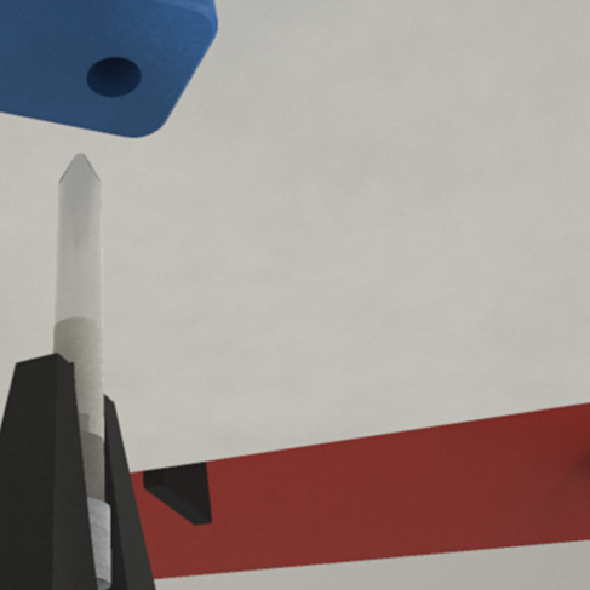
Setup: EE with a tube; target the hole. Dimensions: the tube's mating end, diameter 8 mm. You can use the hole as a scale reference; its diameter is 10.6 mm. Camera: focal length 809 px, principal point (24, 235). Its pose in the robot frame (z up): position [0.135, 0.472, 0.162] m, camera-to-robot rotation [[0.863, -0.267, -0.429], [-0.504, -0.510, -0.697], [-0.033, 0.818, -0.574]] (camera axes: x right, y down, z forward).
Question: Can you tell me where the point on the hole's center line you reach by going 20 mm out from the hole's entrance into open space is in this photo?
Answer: (117, 156)
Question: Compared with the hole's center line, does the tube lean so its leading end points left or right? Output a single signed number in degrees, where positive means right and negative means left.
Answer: +1
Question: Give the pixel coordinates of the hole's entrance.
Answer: (113, 77)
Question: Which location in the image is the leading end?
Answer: (80, 156)
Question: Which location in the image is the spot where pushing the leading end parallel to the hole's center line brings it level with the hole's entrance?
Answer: (79, 108)
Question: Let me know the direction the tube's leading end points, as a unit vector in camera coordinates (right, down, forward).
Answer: [0.05, -0.80, 0.60]
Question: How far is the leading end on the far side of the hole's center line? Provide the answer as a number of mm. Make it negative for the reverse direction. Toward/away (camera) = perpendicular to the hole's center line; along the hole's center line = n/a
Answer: +8.2
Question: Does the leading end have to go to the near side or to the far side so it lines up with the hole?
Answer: Near side
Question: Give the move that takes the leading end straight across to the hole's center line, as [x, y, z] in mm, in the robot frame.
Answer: [9.6, 4.5, 0.0]
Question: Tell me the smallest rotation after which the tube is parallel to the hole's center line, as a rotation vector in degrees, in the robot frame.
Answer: [2, 0, 0]
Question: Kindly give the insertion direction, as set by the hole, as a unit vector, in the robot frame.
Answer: [0.00, 0.00, -1.00]
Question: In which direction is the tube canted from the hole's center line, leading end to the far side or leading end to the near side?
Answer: Far side
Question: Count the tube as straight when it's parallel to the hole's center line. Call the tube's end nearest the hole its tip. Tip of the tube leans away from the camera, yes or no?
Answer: Yes
